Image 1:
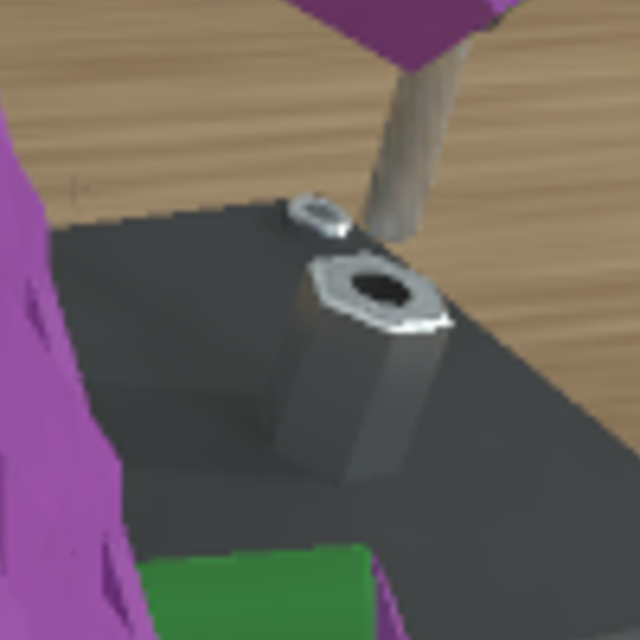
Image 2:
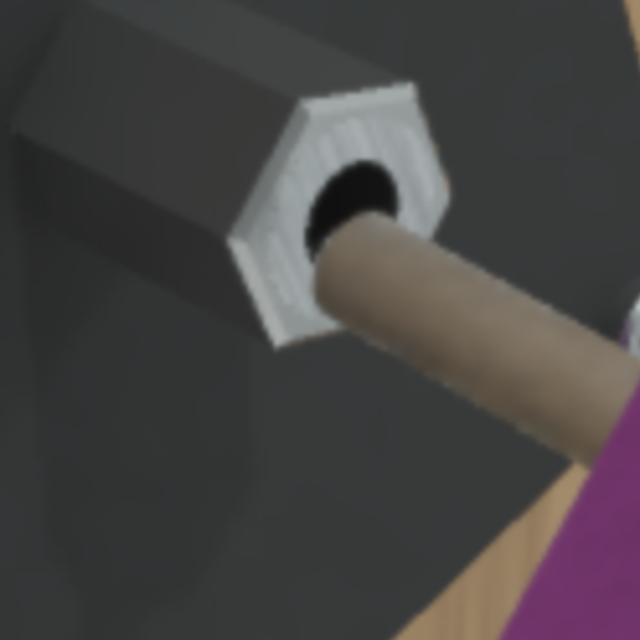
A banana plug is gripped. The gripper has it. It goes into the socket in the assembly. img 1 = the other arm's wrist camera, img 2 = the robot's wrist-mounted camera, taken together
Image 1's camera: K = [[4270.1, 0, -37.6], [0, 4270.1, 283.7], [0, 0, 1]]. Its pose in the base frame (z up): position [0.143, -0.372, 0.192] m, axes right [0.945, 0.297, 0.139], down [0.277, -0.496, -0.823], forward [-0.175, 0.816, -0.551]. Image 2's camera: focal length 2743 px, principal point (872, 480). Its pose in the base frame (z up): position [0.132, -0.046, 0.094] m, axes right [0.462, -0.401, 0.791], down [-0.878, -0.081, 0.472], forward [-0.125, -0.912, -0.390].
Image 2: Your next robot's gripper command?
Tilt the banana plug's rear end 3 degrees up in the image and 6 degrees towards the camera, pivoting on its tip. Shift the banana plug 1 mm up in the image and 3 mm away from the camera. Then push it straight in.
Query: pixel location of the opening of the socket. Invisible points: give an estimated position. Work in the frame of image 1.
(381, 288)
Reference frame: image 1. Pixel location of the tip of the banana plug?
(387, 230)
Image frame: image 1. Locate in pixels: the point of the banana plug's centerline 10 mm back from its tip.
(420, 106)
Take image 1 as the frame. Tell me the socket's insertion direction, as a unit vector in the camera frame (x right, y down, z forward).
[-0.25, 0.85, 0.47]
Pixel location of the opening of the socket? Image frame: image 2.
(351, 219)
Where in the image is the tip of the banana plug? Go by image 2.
(342, 258)
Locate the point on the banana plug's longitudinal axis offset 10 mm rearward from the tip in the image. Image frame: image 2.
(561, 383)
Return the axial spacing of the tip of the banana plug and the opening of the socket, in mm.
3
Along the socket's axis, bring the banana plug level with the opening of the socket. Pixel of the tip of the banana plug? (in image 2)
(286, 230)
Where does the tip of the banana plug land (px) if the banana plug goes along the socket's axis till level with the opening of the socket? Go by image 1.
(374, 266)
